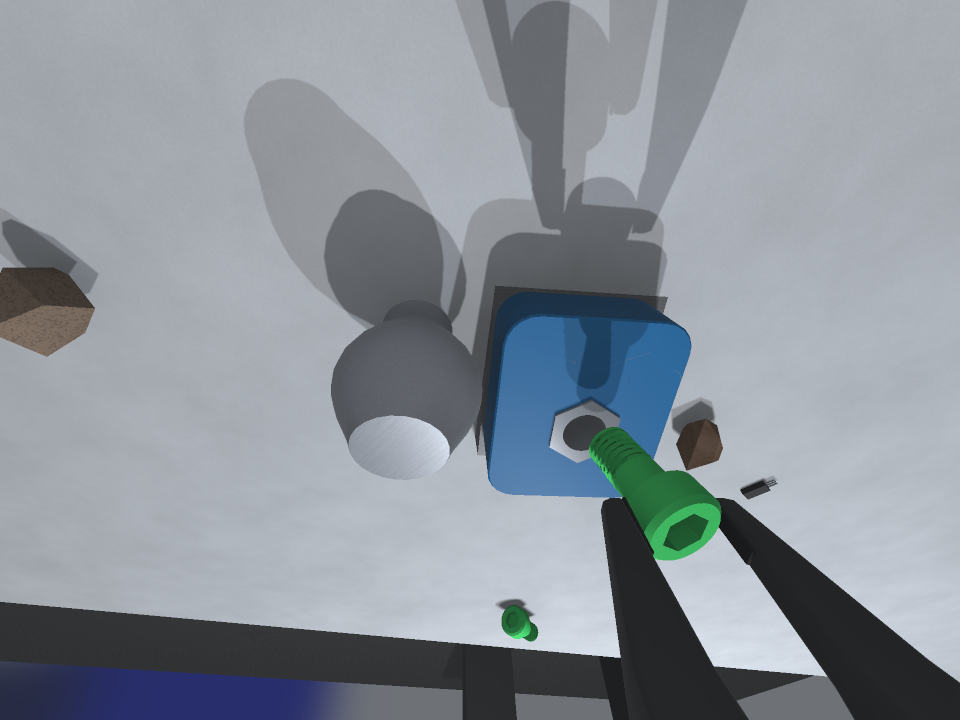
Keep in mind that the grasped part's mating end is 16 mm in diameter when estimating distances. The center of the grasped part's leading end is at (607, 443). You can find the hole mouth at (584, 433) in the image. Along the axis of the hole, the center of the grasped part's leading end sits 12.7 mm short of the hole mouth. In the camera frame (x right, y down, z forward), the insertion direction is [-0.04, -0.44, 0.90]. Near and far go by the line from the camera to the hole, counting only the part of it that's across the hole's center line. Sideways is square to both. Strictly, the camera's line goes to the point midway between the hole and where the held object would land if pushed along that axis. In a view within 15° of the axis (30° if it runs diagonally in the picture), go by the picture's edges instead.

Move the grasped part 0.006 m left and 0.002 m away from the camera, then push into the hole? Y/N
No. Tilt the grasped part's rear end 9° left and 5° toward the camera, pivoting on its tip. Then make that move, and push it straight in.
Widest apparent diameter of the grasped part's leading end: 40 px
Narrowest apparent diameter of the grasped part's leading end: 28 px
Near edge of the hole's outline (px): (576, 417)
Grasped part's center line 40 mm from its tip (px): (683, 530)
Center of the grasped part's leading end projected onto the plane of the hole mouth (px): (596, 423)
